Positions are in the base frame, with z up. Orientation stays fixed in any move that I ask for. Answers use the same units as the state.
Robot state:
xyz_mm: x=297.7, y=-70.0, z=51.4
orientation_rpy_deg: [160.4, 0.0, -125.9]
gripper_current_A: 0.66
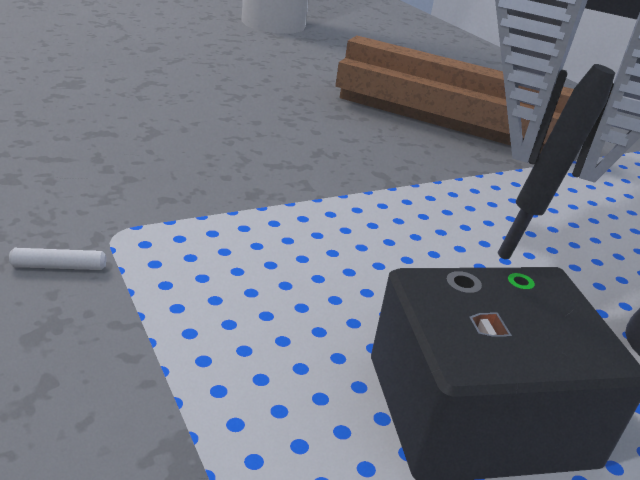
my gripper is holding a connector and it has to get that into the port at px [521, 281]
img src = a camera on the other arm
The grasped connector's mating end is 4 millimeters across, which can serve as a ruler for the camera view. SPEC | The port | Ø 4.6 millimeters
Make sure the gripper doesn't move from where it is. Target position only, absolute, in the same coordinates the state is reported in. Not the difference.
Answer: x=297.7, y=-70.0, z=51.4
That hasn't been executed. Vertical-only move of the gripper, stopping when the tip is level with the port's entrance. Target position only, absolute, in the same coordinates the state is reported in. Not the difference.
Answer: x=297.7, y=-70.0, z=43.7
